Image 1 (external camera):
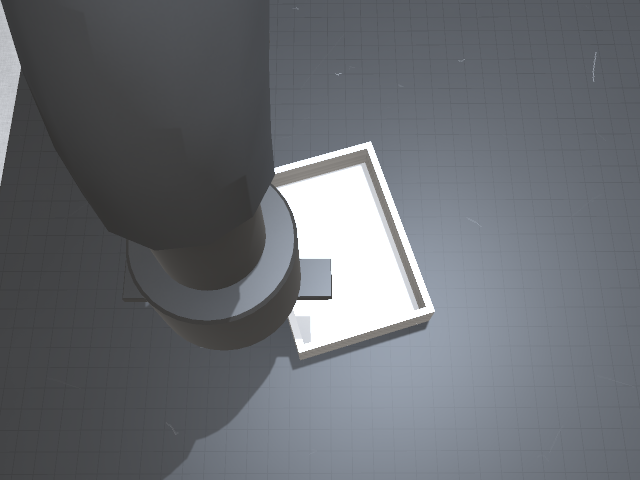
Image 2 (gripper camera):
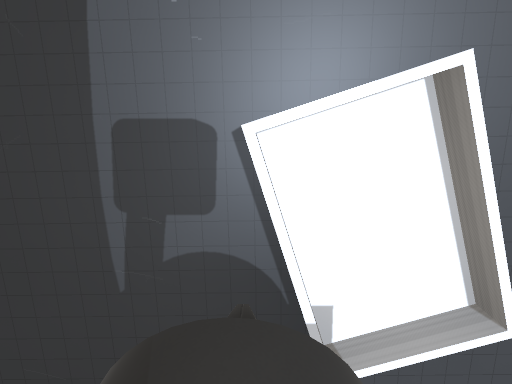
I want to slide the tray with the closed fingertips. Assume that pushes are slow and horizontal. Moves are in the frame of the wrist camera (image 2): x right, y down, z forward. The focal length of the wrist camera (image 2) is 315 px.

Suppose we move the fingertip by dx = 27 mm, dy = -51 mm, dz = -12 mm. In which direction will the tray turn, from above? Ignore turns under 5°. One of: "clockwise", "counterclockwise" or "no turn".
clockwise

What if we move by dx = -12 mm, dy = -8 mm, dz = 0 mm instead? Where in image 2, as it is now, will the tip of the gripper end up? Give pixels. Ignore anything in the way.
(217, 291)

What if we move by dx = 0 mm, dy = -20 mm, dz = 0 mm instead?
(243, 263)

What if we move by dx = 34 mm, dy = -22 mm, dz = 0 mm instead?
(319, 261)

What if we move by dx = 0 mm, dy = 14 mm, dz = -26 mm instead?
(240, 371)
